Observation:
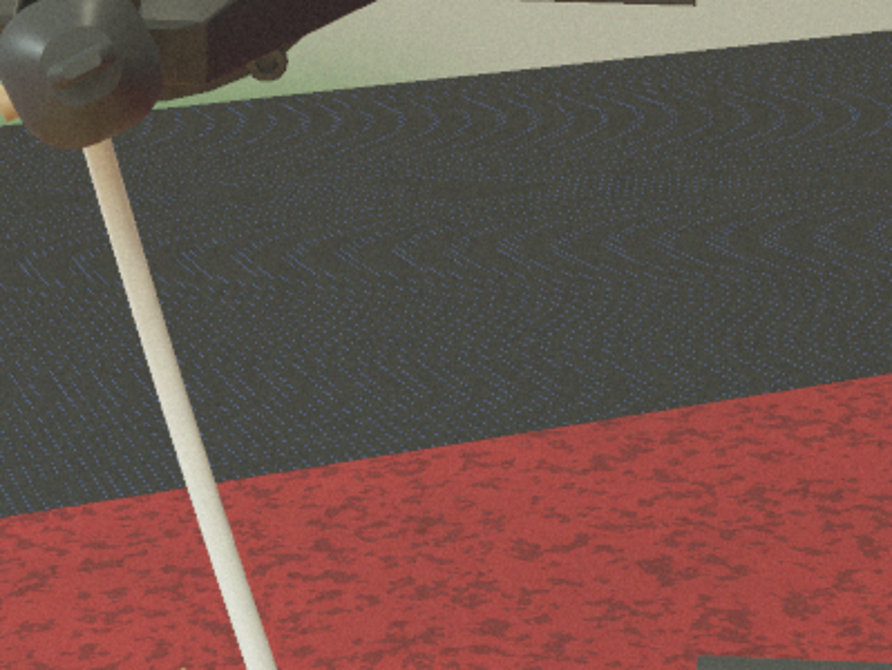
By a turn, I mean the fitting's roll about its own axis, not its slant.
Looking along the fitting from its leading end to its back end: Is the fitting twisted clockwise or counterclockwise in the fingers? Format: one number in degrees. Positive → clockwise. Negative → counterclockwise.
-28
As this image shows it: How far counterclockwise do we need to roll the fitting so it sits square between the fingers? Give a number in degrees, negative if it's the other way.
-28
